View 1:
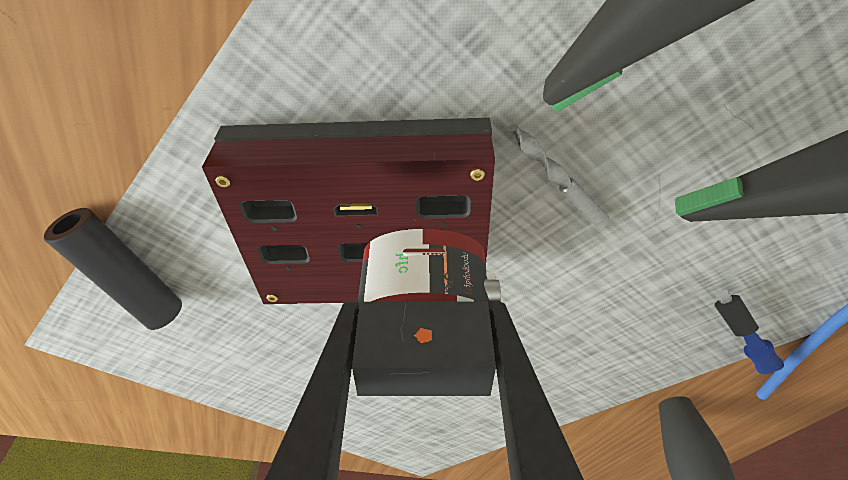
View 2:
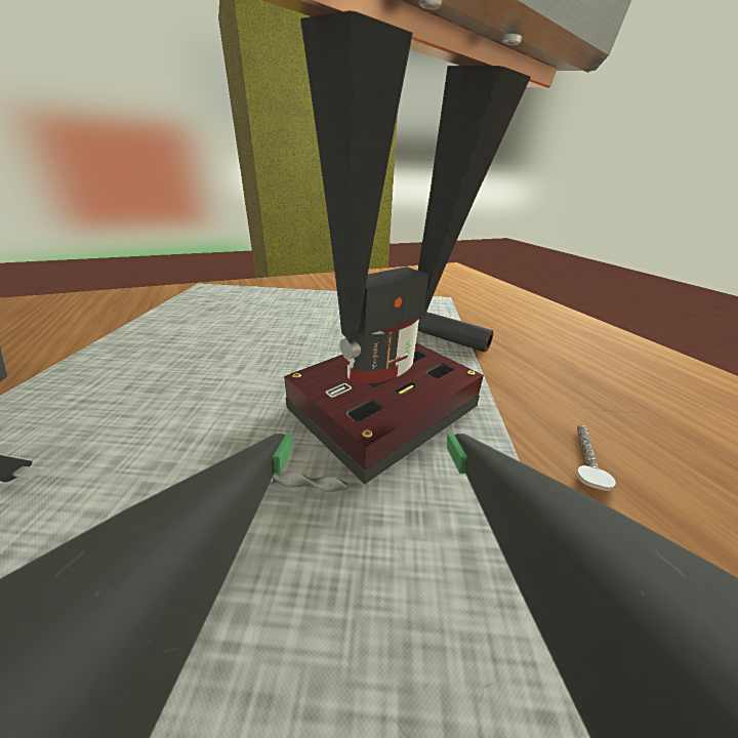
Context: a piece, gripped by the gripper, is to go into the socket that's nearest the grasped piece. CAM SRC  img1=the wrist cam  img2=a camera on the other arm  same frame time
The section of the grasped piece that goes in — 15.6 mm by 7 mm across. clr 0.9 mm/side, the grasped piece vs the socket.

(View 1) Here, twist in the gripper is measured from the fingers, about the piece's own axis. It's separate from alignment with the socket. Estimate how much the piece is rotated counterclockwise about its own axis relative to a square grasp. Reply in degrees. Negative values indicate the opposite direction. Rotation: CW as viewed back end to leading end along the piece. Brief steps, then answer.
Across its leading end, its midline runs from (402, 236) to (445, 236)
Square in the fingers, that would run from (402, 236) to (445, 236)
So it's rolled about 0°
Answer: 0
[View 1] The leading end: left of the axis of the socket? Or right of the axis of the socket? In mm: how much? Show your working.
Leading end at (424, 236), socket at (443, 207)
Gap along the axis ≈ 17.3 mm
Pushed straight in, it lands at (424, 200)
Its miss has a component of 19.1 px left
Scale that way ≈ 2.86 px/mm
Offset = 19.1 / 2.86 = 6.7 mm
Answer: 6.7 mm left
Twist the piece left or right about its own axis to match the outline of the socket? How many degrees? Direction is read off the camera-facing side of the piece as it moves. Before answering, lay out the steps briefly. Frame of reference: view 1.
Across its leading end, its midline runs from (402, 236) to (445, 236)
Matched to the socket, that would run from (402, 236) to (445, 235)
So it's rolled about 2° right
Answer: 2 deg left
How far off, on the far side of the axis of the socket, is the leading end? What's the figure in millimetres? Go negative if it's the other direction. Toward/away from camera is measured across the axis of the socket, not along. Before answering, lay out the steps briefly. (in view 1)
View 1: leading end at (424, 236), socket at (443, 207)
View 2: leading end at (380, 380), socket at (365, 409)
Let g be the gap along the axis, d the offset away from view 1's camera, and s the offset to the right in view 1
s ≈ -6.7 mm
In view 1 it looks 9.0 mm out along the axis: 0.67 g + 0.74 d + 0.02 s = 9.0
In view 2 it looks 7.1 mm across the axis (right is positive): -0.66 d - 0.75 s = 7.1
Solving: g = 17.1 mm, d = -3.1 mm
Answer: -3.1
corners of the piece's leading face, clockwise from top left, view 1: (402, 229), (445, 229), (445, 243), (402, 243)
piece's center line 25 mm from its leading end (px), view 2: (384, 334)
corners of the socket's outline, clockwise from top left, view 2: (346, 412), (371, 399), (383, 407), (357, 421)
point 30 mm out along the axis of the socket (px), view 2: (366, 359)
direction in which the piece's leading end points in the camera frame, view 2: [-0.05, 0.85, 0.52]
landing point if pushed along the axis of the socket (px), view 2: (378, 407)
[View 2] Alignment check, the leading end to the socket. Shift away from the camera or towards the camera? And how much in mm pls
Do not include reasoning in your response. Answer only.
2.2 mm towards
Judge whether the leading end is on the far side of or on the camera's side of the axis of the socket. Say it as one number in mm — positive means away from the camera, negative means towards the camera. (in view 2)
+2.2
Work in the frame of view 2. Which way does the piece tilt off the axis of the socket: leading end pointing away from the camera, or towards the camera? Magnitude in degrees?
1 deg away
